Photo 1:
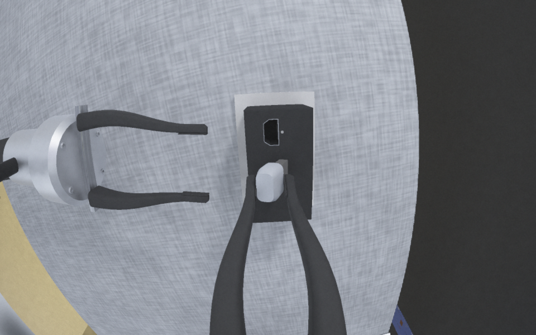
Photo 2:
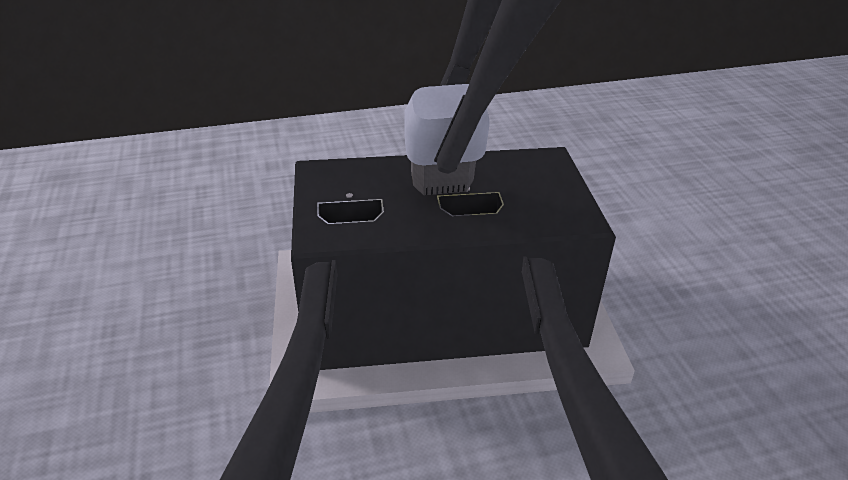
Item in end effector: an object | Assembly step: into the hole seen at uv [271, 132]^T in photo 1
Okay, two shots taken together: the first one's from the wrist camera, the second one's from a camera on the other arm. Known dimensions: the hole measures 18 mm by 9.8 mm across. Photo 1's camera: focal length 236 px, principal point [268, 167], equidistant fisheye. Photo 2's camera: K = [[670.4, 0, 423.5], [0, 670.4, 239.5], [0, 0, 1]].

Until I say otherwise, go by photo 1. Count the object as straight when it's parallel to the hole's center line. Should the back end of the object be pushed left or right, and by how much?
Right, 21°
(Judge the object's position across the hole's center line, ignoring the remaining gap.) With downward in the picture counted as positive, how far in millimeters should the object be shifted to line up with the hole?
-27.0 mm
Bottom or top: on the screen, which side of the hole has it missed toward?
bottom
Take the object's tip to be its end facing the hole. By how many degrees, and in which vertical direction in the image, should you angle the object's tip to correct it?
2° up
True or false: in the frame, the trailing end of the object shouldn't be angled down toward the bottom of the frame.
False
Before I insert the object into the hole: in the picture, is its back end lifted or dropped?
Lifted
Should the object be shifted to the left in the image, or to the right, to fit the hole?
It should be shifted to the left.
